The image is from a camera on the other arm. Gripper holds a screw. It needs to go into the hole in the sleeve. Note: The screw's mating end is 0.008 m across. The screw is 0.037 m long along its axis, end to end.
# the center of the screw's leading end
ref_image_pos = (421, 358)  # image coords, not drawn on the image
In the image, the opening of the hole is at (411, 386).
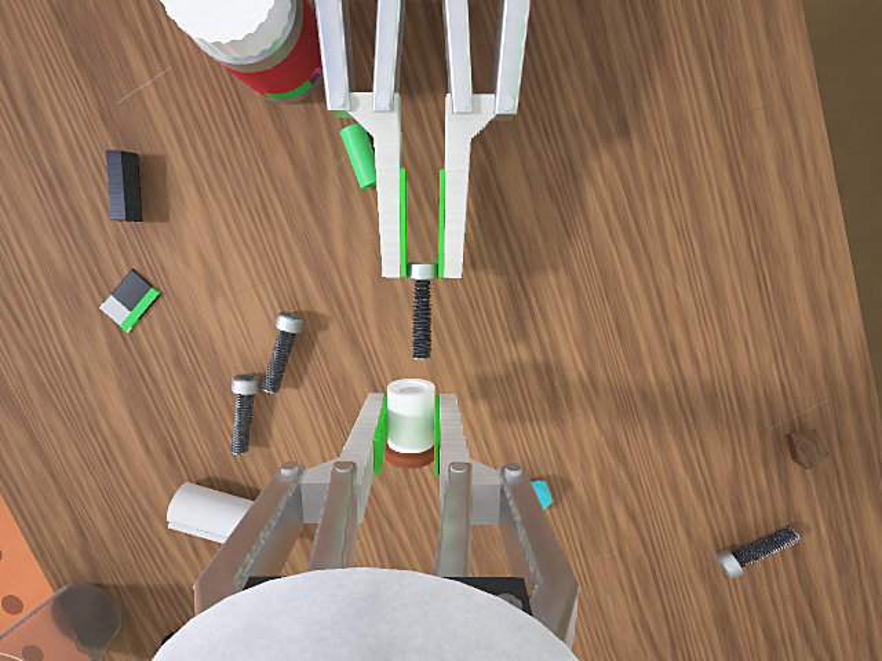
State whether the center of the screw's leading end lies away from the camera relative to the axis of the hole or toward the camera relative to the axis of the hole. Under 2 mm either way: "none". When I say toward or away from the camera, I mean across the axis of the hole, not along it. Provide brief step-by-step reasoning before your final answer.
Tip at (421, 358), hole at (411, 386)
Gap along the axis ≈ 8.2 mm
Pushed straight in, it lands at (421, 377)
Its miss has a component of 9.3 px away from the camera
Scale that way ≈ 0.93 px/mm
Offset = 9.3 / 0.93 = 10.0 mm
Answer: away

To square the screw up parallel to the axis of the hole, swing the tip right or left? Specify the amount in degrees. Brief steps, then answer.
Tip at (421, 358)
30 mm back along its center line: (422, 281)
If it were straight, that would be at (422, 282)
The difference has a component of 0.7 px right
At about 2.61 px/mm, that's 0.7 / 2.61 = 0.3 mm
Its rear end leans asin(0.3 / 30) = 1° that way, so its tip points left
Answer: 1 degree right

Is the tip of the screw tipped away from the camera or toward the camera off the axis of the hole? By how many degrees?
9 degrees toward
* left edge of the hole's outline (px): (398, 387)
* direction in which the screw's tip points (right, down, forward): [-0.01, 1.00, 0.10]
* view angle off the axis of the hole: 68 degrees
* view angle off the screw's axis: 81 degrees
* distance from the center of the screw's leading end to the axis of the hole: 10.8 mm
